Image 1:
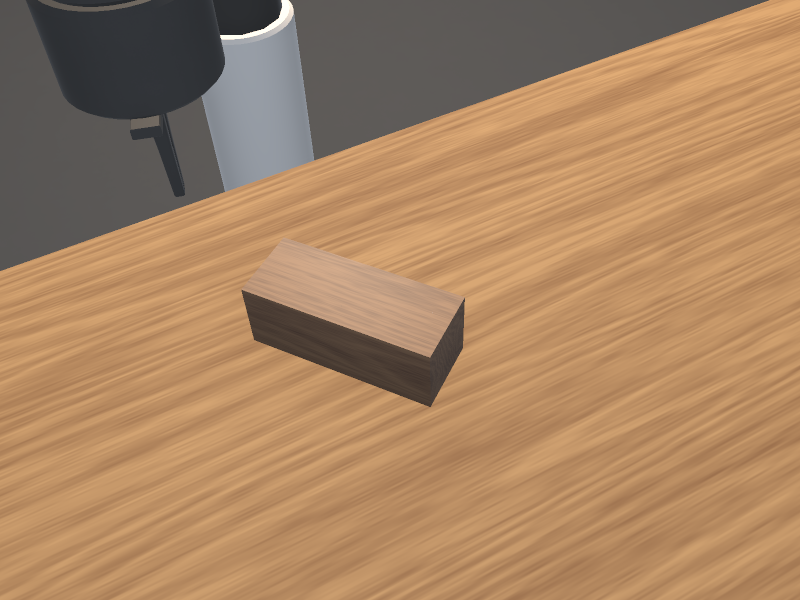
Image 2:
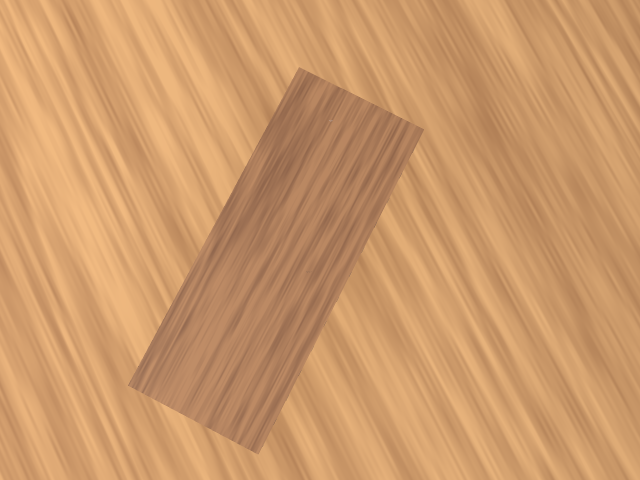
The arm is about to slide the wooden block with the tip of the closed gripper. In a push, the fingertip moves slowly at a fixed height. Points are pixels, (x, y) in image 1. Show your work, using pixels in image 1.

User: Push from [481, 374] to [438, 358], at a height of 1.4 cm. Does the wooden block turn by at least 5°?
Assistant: Center of mass: [354, 319]
The line of the push goes through the center of mass.
That leaves almost no lever to turn it.
Answer: No
